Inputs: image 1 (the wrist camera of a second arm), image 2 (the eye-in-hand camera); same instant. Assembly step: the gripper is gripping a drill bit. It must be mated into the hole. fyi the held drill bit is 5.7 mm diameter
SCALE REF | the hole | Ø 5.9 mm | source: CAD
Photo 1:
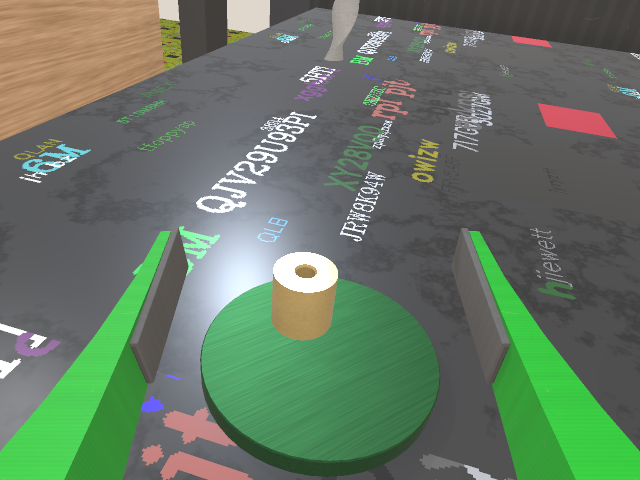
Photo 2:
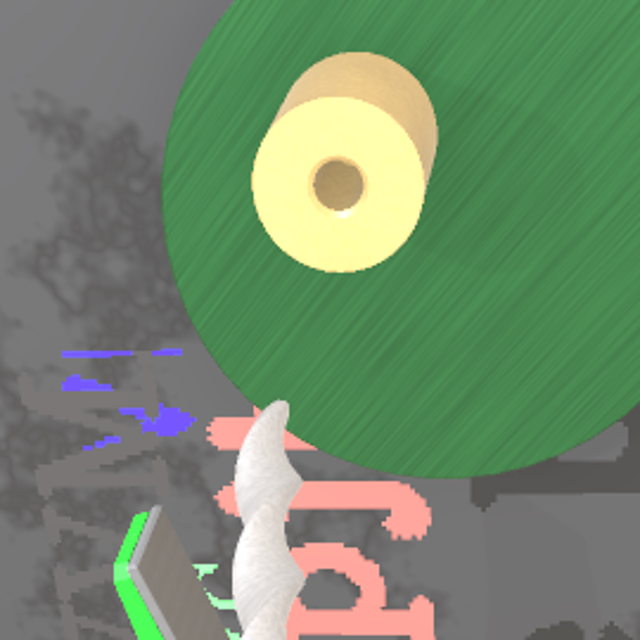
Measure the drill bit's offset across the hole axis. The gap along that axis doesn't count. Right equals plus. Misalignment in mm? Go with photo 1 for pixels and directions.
1.8 mm

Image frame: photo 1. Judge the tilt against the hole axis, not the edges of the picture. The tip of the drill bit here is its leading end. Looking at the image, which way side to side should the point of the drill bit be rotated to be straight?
Right

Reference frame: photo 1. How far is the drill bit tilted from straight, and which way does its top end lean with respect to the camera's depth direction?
6 degrees, top end toward the camera

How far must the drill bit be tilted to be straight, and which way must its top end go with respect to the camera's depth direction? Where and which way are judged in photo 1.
6 degrees, top end away from the camera

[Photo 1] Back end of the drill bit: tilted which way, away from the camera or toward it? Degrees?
Toward the camera, 6°

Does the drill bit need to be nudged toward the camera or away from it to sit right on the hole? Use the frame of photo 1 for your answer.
Away from it

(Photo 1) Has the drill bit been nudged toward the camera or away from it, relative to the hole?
Toward it
